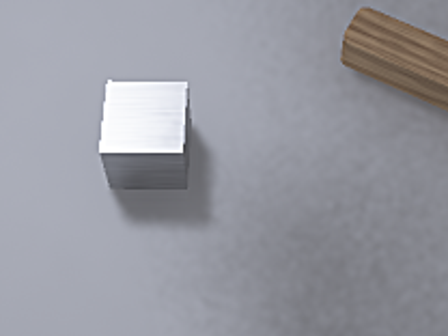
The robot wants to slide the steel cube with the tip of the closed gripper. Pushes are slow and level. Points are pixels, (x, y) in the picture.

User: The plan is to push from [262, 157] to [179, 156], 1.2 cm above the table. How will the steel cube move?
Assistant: It slides, and turns clockwise by about 10° (seen from above).
